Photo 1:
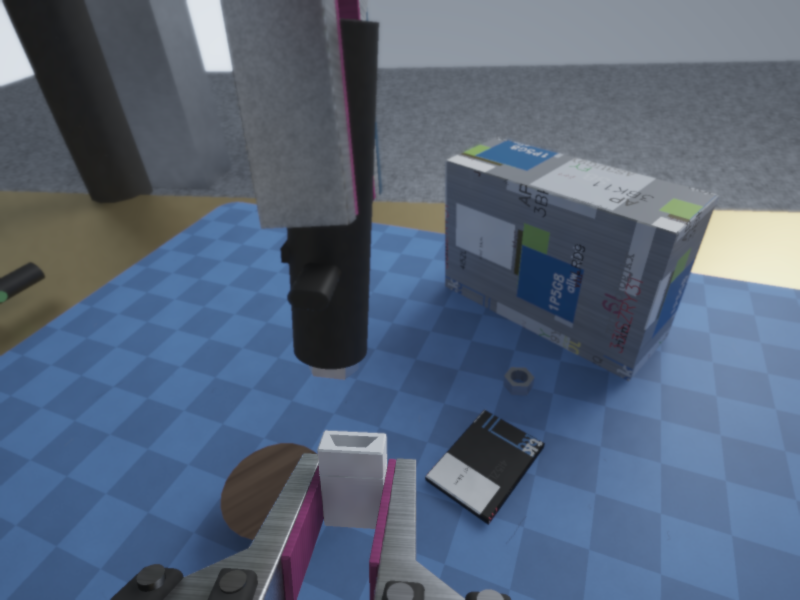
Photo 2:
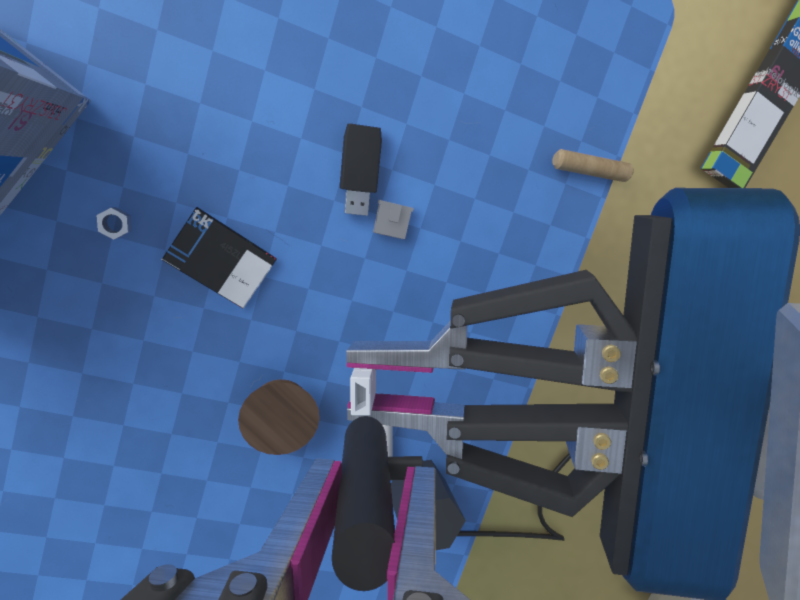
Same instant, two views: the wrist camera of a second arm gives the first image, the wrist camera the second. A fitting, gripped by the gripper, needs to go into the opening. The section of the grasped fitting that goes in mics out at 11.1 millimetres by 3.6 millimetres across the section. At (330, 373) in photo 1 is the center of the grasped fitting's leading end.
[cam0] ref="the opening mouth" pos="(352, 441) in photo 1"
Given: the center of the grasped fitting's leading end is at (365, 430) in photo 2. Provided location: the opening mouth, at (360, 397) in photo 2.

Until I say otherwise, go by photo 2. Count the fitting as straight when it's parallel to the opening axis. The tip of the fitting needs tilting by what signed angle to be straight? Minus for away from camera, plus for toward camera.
+6.4°

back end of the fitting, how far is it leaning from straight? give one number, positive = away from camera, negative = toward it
-6.4°

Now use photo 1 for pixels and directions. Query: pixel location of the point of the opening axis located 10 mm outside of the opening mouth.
(350, 405)

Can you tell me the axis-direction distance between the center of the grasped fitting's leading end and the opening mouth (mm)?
21.1

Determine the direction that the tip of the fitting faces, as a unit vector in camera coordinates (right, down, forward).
[-0.06, 0.86, 0.50]

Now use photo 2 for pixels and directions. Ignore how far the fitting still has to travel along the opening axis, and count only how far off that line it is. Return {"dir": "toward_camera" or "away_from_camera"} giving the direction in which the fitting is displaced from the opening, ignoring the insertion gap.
{"dir": "away_from_camera"}

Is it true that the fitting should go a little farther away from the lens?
No

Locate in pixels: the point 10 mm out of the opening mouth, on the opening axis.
(356, 408)

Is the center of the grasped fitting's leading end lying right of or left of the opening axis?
Right

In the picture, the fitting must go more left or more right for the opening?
More left

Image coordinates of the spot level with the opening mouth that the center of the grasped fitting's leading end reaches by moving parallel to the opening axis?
(372, 404)

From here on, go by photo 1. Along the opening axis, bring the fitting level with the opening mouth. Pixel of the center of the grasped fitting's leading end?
(337, 453)

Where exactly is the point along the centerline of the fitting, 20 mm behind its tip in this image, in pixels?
(330, 289)

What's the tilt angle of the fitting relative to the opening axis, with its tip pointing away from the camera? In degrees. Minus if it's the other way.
7.4

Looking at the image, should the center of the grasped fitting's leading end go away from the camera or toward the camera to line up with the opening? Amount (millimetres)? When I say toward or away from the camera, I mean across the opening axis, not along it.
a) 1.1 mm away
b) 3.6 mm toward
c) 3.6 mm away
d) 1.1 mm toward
c

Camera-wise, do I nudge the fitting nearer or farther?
farther
